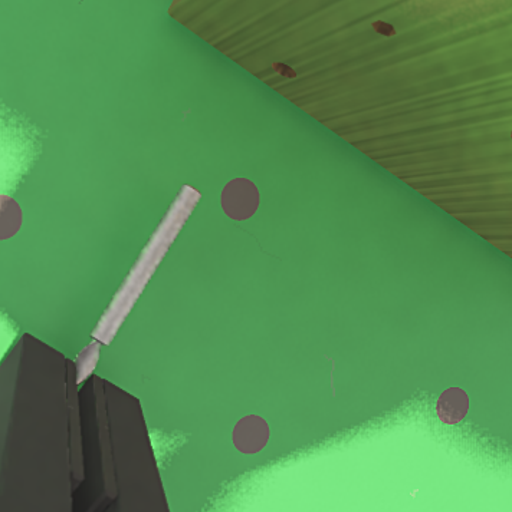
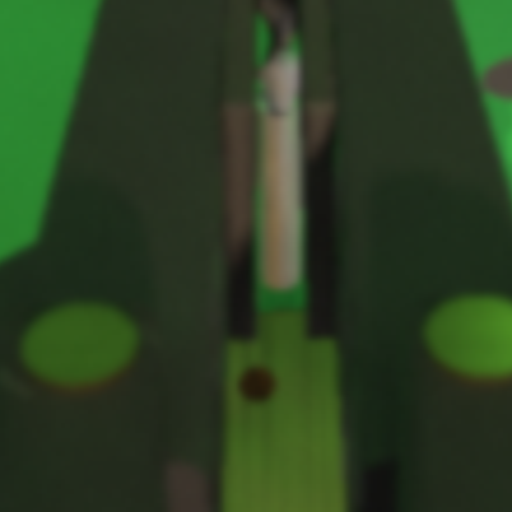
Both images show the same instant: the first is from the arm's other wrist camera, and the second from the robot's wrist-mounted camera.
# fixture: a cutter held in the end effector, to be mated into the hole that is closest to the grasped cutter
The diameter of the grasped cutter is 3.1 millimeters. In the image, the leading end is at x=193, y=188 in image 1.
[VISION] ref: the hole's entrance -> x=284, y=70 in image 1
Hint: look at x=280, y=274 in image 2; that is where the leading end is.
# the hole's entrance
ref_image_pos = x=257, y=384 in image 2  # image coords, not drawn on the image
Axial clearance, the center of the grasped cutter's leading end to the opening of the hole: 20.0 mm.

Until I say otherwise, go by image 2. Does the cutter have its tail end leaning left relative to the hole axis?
no
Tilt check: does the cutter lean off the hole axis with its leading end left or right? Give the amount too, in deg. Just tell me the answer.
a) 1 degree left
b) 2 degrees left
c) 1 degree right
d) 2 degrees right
b
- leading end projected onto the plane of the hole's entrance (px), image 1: x=265, y=58
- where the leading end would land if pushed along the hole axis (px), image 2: x=289, y=378
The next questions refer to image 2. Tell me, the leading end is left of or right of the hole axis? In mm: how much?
right, 3.0 mm
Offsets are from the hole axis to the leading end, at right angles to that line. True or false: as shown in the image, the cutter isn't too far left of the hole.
True
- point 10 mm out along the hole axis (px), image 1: x=248, y=135
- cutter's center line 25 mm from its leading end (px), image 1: x=94, y=346
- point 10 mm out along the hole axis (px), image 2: x=251, y=335
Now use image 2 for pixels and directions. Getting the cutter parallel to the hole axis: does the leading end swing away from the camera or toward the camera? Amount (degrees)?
away, 4 degrees
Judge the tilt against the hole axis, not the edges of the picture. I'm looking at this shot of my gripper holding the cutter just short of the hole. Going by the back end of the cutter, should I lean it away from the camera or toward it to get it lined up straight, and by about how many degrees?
Toward the camera, 4°
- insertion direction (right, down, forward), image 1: [0.48, -0.88, -0.01]
